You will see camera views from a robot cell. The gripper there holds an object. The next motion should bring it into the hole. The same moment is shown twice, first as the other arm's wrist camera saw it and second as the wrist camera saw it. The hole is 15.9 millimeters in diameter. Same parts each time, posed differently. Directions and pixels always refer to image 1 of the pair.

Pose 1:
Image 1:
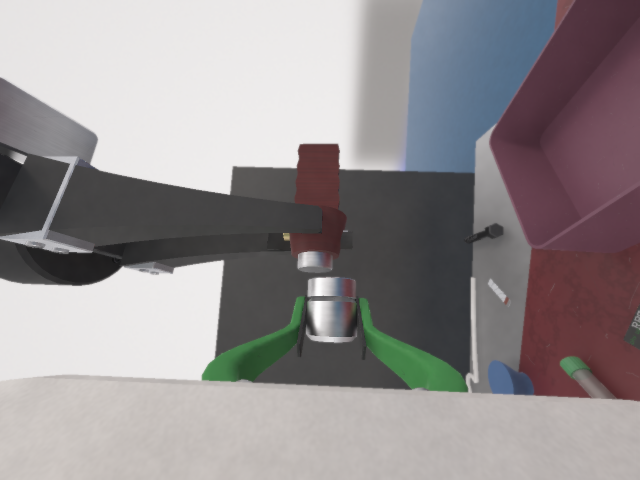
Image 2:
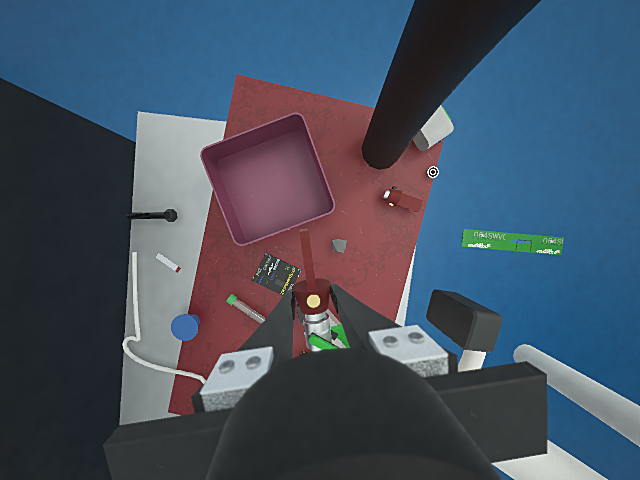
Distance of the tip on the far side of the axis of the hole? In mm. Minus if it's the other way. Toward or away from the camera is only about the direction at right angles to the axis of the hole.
0.4
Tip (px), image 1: [314, 269]

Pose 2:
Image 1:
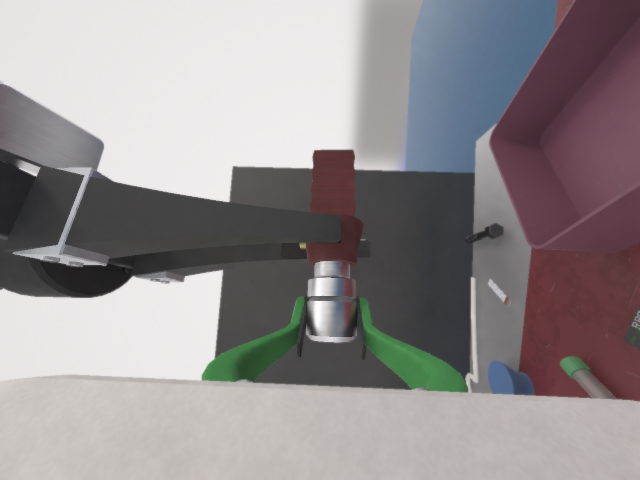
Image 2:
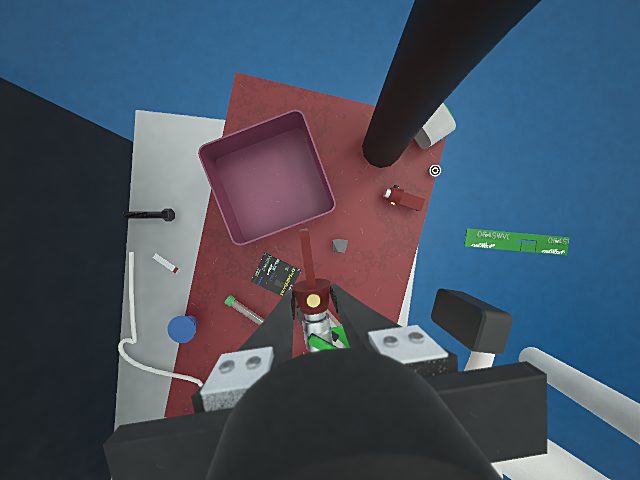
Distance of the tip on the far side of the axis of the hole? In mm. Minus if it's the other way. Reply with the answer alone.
0.0
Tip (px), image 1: [332, 279]

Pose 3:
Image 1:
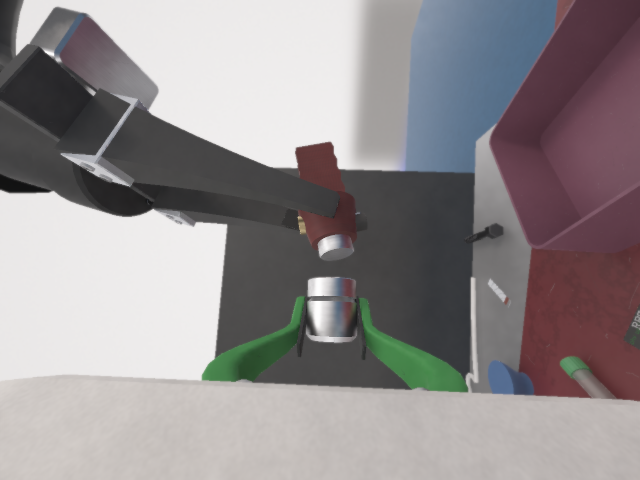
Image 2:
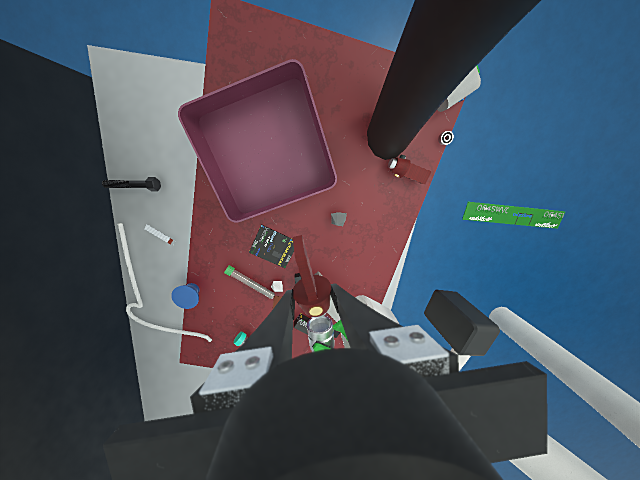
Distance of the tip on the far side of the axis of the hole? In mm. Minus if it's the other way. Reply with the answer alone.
0.0
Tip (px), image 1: [337, 254]

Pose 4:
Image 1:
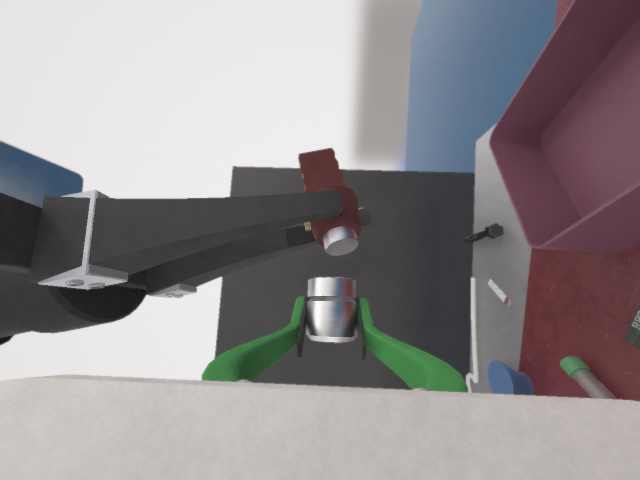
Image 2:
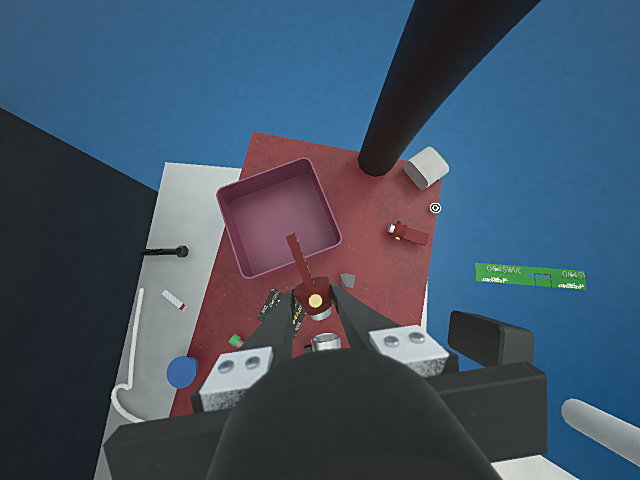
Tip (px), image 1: [342, 247]

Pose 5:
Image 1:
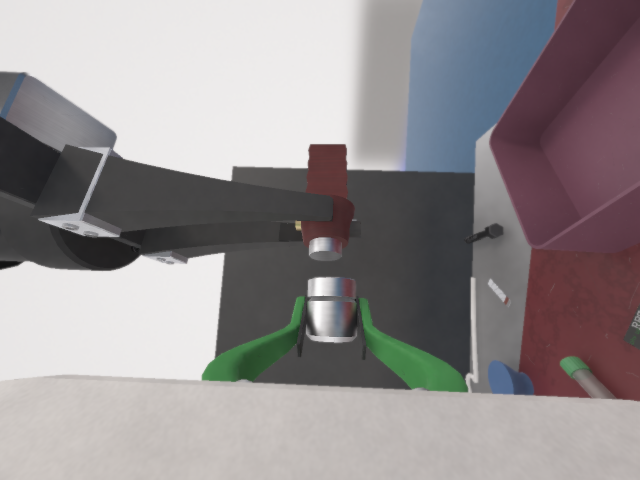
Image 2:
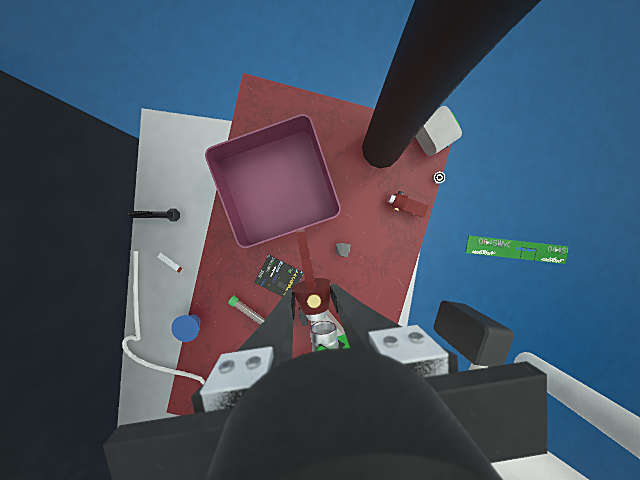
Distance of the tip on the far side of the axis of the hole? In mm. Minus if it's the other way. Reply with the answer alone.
3.8
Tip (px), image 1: [325, 256]
